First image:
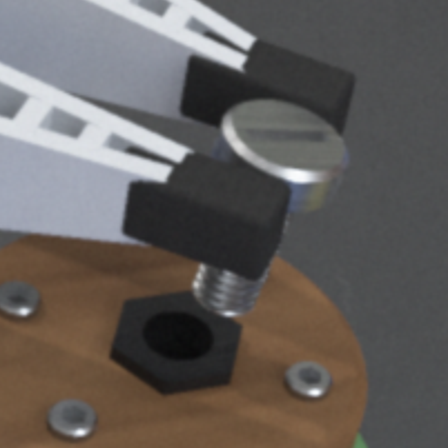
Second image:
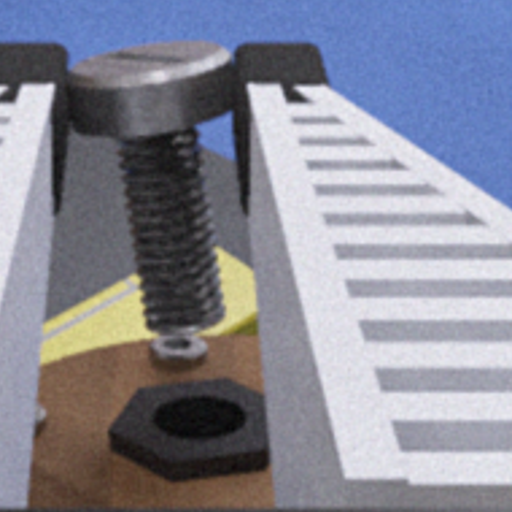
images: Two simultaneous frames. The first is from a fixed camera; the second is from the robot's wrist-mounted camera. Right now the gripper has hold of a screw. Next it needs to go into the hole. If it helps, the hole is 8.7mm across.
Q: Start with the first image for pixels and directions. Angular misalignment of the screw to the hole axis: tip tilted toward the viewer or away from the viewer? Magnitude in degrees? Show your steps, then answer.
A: If it were straight, the screw would be seen about 48° from end-on
It's seen about 54° from end-on
Its rear end leans 54 - 48 = 6° away from the viewer, so its tip points toward the viewer
Answer: toward, 6 deg

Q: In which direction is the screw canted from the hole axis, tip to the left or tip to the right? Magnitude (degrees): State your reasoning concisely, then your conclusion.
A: Tip at [223, 296]
20 mm back along its center line: [274, 168]
If it were straight, that would be at [253, 173]
The difference has a component of 20.4 px to the right
At about 8.7 px/mm, that's 20.4 / 8.7 = 2.3 mm
Its rear end leans asin(2.3 / 20) = 7° that way, so its tip points to the left
Answer: left, 7 deg
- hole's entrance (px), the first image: [178, 335]
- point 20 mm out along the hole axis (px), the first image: [206, 215]
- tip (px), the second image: [185, 321]
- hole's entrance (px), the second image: [199, 417]
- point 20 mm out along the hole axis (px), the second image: [195, 212]
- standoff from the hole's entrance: 7.7 mm
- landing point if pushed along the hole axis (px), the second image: [187, 397]
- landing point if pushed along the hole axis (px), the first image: [212, 342]

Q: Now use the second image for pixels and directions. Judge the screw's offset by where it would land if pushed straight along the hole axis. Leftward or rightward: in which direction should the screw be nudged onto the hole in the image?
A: Rightward

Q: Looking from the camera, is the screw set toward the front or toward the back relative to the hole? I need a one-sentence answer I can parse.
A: It is set toward the back.

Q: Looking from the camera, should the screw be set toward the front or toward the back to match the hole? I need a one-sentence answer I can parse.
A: It should be set toward the front.
